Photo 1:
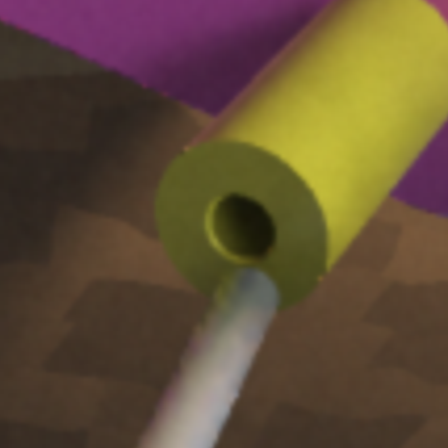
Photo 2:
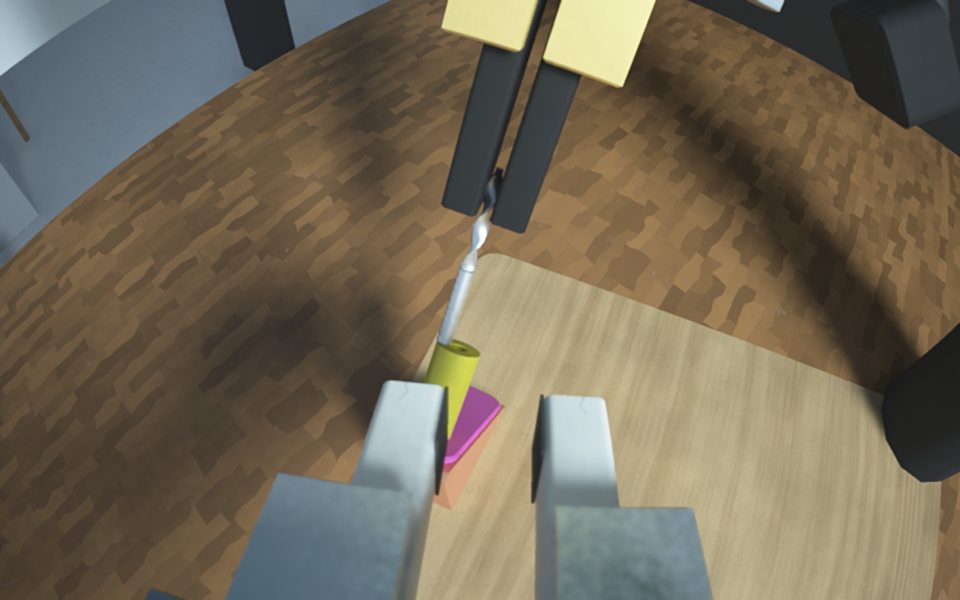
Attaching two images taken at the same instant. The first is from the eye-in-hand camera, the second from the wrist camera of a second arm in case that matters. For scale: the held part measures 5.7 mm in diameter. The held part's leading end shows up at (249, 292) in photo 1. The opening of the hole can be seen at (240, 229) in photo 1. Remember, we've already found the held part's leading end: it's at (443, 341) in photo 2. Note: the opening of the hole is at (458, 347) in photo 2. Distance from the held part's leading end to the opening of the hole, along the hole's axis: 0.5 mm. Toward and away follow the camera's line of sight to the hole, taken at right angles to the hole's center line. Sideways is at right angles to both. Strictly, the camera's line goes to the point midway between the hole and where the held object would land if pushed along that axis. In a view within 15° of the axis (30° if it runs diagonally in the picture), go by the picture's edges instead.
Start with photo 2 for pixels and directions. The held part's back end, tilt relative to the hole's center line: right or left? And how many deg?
1° left
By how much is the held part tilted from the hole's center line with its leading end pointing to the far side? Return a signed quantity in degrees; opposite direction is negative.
9
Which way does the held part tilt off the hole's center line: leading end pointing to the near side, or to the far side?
far side
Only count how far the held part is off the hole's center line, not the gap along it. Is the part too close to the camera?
Yes.
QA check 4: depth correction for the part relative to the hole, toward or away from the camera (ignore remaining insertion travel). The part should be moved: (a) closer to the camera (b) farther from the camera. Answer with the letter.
b
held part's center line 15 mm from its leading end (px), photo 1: (205, 382)
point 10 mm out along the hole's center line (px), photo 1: (193, 282)
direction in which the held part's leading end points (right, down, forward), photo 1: [0.31, -0.65, 0.70]
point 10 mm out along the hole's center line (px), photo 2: (467, 323)
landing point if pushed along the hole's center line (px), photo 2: (443, 343)
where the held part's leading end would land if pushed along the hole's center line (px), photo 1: (252, 289)
